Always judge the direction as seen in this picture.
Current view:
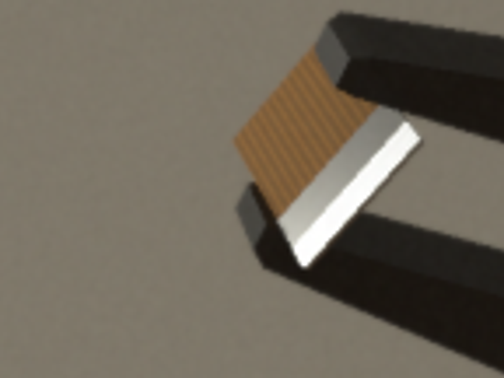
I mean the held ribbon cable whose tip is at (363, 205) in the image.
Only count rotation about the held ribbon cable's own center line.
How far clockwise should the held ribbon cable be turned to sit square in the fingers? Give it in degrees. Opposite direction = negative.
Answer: -16
